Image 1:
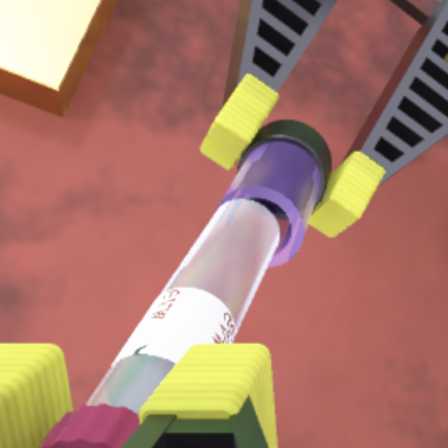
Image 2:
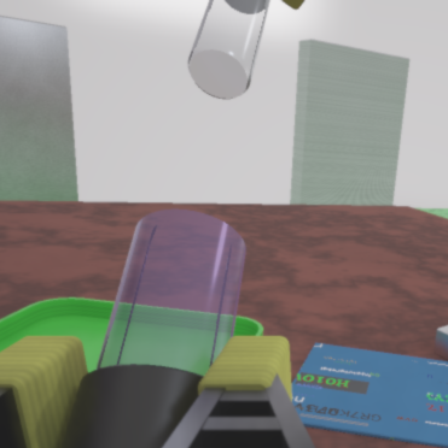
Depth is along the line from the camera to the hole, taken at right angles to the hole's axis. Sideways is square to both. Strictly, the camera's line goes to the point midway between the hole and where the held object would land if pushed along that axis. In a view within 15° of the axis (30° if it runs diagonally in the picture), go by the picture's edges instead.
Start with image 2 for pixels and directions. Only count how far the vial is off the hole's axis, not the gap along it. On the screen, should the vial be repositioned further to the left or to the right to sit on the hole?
It should be repositioned further to the right.
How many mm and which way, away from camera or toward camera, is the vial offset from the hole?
14 mm toward the camera.
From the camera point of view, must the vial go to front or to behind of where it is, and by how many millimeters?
To behind, 14 mm
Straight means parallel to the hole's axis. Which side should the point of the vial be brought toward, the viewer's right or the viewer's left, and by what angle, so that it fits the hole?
The viewer's right, 2°
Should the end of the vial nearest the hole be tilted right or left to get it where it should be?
right
